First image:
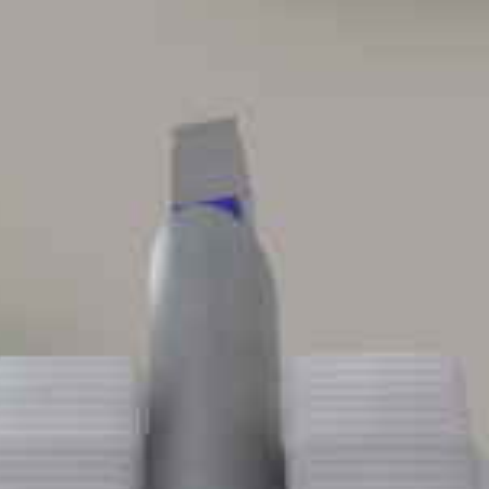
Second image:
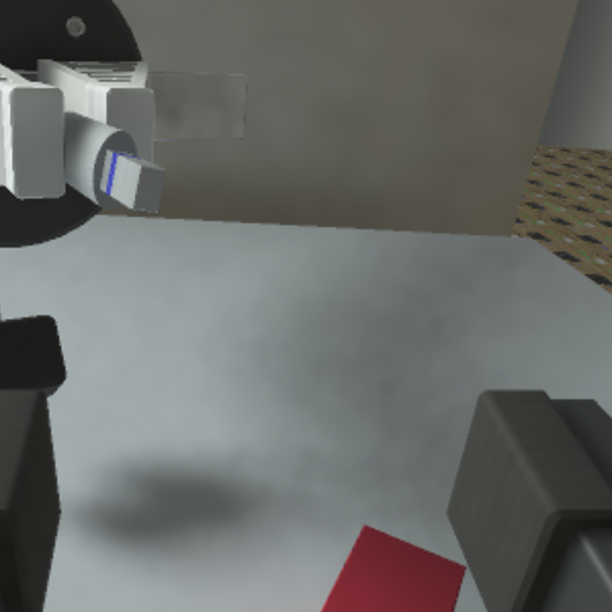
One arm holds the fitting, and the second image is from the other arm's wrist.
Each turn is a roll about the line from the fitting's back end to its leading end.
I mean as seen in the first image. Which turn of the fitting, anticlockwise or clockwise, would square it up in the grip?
clockwise
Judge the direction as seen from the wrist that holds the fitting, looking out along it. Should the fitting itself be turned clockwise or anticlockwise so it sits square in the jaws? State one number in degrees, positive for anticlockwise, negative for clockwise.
-11.0
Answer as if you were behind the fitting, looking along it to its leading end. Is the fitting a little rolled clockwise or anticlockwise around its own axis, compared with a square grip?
anticlockwise
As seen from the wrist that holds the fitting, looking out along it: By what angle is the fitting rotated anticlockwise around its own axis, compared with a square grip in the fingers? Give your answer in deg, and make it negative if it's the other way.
11.0
